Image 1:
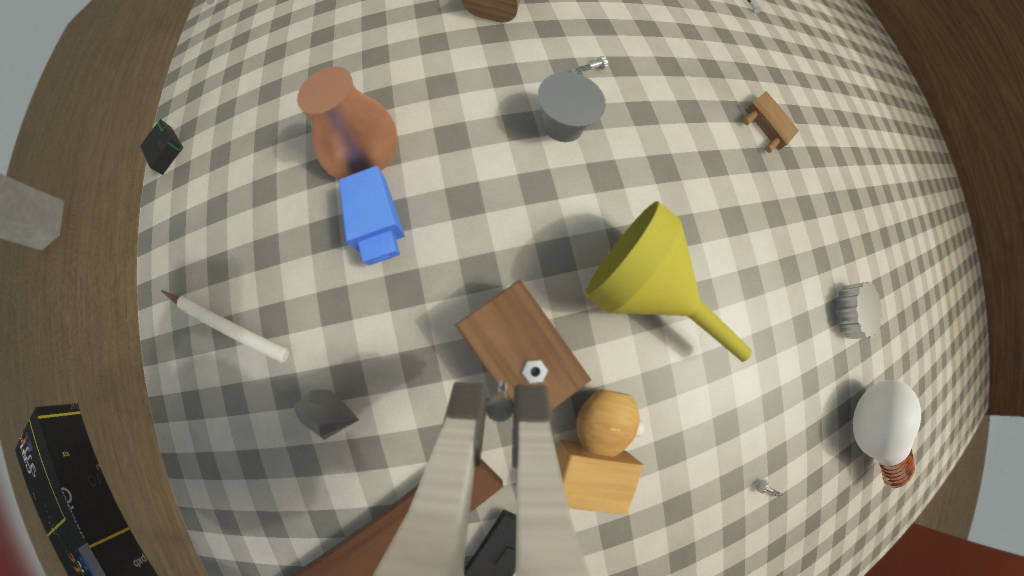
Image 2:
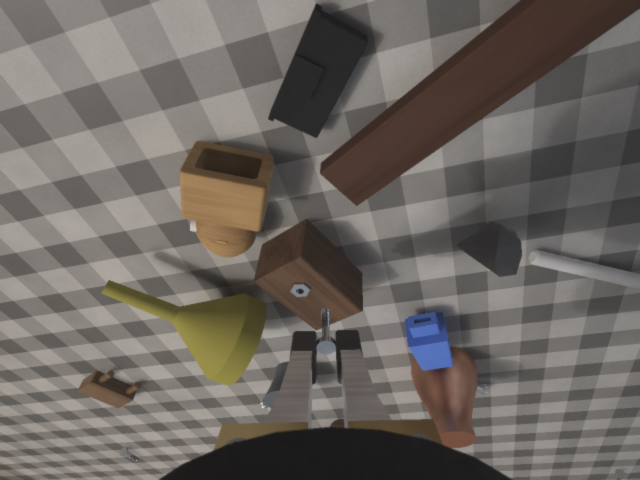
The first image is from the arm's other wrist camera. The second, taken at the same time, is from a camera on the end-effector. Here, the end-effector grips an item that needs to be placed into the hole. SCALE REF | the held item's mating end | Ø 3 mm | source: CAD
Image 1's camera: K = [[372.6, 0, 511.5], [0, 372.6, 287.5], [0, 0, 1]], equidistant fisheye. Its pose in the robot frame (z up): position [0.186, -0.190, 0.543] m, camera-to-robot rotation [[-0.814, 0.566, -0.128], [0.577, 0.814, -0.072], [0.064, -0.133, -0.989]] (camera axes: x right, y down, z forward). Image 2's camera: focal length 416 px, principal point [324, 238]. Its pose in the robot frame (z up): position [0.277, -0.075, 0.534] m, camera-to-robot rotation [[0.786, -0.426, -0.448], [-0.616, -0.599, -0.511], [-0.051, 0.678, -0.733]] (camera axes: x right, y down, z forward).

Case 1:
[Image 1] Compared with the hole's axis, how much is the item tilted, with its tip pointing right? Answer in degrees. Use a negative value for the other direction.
4.1

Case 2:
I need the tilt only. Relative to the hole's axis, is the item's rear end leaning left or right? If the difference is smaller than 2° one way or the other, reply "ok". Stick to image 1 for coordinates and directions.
Left

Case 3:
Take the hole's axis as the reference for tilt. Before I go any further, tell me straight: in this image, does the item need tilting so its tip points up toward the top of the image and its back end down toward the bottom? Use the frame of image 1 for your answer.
No

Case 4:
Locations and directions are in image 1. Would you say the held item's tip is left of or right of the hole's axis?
Left

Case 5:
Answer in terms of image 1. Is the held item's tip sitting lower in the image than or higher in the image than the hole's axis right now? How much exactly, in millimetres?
Lower, 2.7 mm

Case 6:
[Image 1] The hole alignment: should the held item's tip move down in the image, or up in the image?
Up
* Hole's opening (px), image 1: [535, 371]
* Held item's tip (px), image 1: [502, 384]
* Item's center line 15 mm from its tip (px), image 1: [500, 402]
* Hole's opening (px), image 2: [300, 291]
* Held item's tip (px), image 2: [325, 310]
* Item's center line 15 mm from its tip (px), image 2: [325, 337]
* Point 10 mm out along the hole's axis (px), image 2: [297, 310]
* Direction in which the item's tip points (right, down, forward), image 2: [-0.01, -0.53, 0.85]
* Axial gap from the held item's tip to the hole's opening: 12.0 mm
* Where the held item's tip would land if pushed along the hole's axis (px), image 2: [326, 287]
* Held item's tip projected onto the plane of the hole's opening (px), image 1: [500, 380]

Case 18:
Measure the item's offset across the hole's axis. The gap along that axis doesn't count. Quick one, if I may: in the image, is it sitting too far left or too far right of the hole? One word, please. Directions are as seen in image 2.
right

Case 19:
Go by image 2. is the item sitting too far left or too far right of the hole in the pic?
too far right
